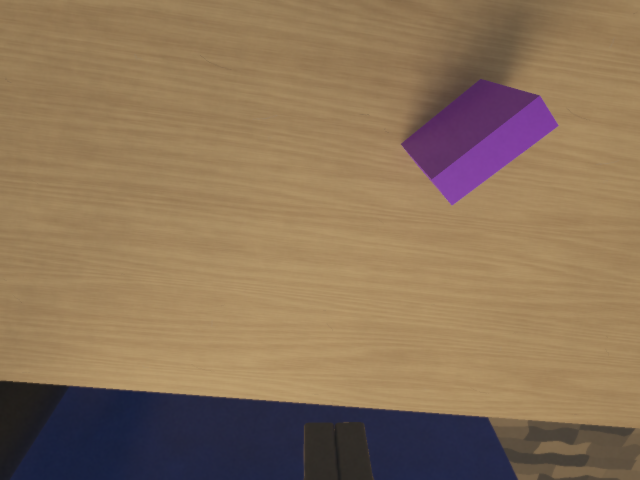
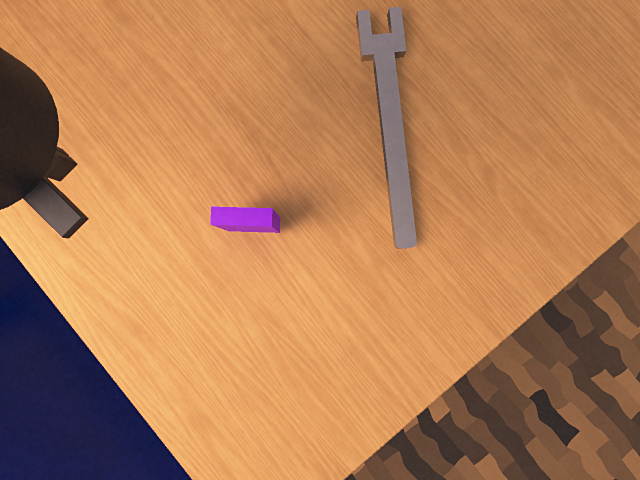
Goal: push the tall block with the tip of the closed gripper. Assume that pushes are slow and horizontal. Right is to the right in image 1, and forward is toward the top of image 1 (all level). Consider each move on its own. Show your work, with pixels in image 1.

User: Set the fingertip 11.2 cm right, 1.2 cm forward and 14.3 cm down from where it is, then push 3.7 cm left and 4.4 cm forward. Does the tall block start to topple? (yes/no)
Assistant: Center of mass: [467, 136]
Path: [520, 207] to [463, 127]
The push is 4.8 cm up, and the edge of the base is 0.9 cm past the center of mass.
Tipping takes table friction over about 0.2, and most tables have more.
Answer: yes

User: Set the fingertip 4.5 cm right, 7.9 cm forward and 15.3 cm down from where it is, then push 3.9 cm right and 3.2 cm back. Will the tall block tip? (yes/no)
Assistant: Center of mass: [467, 136]
Path: [404, 76] to [473, 140]
The push is 3.9 cm up, and the edge of the base is 0.9 cm past the center of mass.
Tipping takes table friction over about 0.2, and most tables have more.
Answer: yes
